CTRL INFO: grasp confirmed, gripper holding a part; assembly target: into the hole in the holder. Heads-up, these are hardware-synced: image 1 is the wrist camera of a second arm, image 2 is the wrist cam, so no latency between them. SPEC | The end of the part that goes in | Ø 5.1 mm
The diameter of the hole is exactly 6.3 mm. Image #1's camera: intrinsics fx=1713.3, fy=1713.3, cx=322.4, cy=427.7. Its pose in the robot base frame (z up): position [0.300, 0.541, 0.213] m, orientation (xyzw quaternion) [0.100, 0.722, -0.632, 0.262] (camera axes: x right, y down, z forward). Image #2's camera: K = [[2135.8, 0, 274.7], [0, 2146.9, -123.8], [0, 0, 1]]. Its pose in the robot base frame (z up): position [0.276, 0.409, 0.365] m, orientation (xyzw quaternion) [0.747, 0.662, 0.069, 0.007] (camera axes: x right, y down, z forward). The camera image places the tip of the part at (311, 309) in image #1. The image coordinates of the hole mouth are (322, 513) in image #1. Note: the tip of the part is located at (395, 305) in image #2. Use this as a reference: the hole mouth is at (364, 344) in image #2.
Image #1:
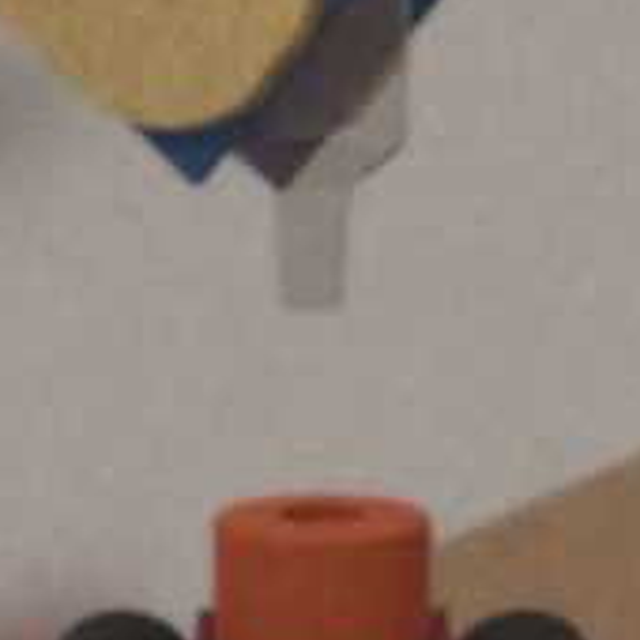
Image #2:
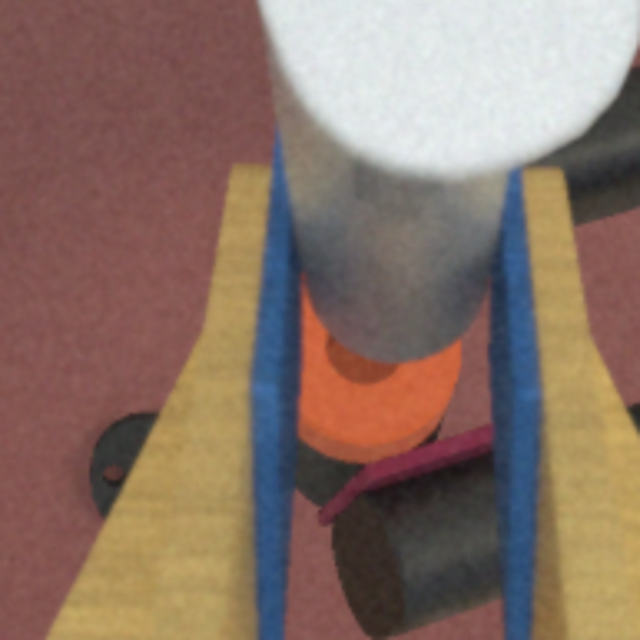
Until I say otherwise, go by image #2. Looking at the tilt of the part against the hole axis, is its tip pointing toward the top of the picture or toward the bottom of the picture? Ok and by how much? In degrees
0°
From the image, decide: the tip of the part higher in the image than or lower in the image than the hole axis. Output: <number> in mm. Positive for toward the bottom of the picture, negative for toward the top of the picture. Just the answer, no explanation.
0.1
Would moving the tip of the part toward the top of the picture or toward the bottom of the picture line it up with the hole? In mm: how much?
up, 0.1 mm
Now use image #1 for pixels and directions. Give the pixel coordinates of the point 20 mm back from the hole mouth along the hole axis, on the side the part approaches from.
(321, 228)
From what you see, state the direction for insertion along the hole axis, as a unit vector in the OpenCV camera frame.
[0.00, 0.99, 0.15]
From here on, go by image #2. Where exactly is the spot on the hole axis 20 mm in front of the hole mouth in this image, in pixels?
(372, 286)
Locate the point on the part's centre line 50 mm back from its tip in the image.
(397, 93)
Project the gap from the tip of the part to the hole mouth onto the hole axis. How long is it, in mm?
14.5 mm
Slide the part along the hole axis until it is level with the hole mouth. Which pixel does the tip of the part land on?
(388, 346)
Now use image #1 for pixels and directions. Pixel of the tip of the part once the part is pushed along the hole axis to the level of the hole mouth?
(311, 518)
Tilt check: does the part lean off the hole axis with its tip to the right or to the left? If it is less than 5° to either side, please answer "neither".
neither
